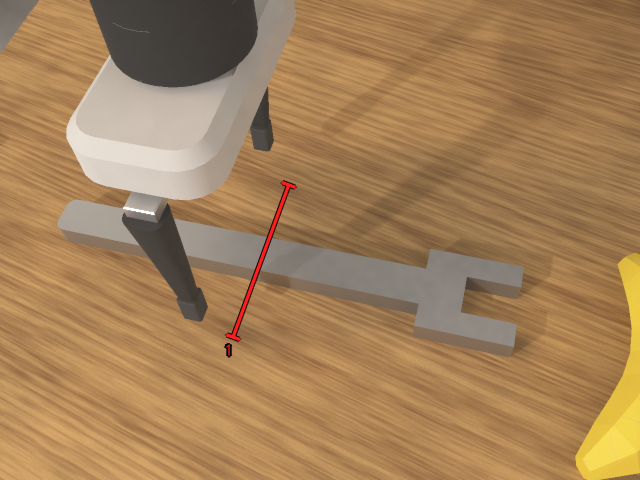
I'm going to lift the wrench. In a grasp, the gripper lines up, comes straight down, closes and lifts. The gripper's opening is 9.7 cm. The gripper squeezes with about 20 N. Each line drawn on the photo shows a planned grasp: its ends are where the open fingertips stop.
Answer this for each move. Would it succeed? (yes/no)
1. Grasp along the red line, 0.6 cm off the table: yes
